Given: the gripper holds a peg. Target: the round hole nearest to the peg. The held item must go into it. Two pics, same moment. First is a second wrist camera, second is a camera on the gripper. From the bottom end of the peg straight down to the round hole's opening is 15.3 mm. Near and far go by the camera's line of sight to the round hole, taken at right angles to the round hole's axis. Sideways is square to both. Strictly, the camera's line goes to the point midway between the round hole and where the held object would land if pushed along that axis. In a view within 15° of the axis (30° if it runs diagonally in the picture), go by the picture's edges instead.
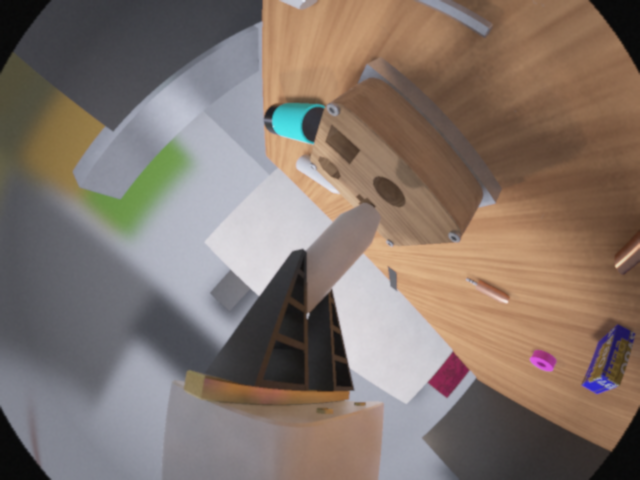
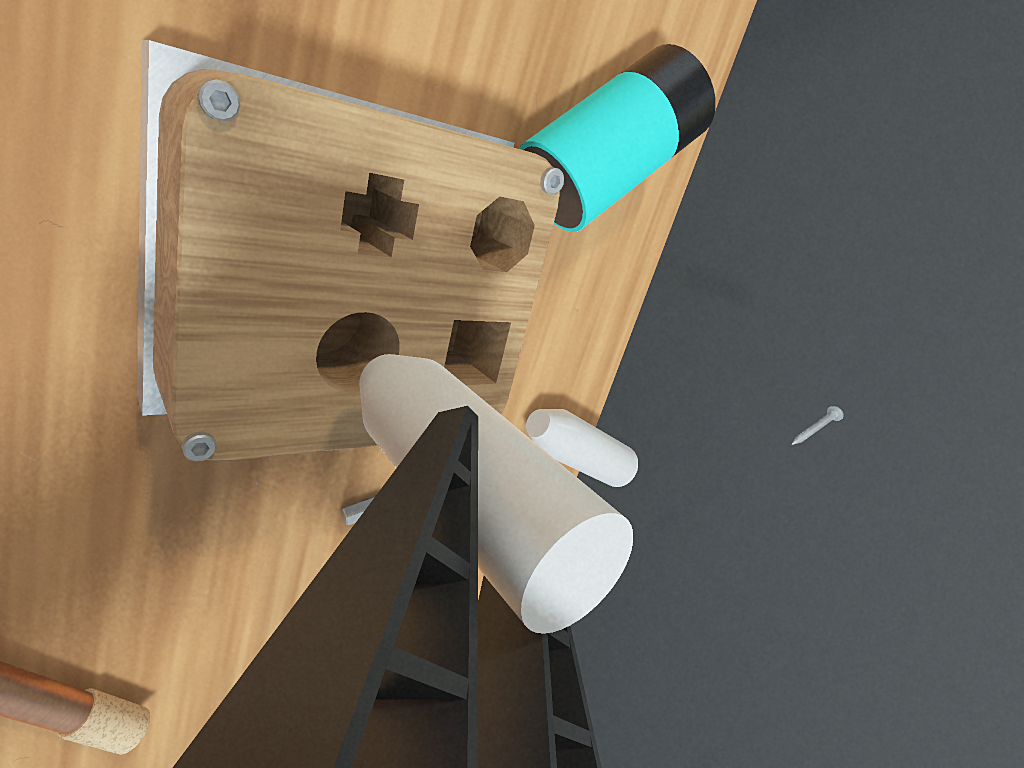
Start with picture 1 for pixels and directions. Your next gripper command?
It's lined up and straight, so push it straight in.
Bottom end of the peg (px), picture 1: [371, 211]
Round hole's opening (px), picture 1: [388, 192]
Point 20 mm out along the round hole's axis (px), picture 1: [365, 218]
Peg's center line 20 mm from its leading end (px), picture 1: [345, 240]
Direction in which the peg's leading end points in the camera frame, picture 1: [0.68, -0.72, 0.15]
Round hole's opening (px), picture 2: [359, 353]
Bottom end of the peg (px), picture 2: [384, 378]
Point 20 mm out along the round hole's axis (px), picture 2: [393, 387]
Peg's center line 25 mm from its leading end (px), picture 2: [436, 430]
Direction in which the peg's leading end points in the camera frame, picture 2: [-0.57, -0.42, 0.71]
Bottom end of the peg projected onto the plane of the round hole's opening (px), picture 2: [359, 353]
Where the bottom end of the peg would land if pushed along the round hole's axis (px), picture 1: [388, 192]
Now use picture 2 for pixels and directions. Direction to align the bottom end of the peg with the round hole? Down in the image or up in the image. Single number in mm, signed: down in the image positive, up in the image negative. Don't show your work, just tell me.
0.0
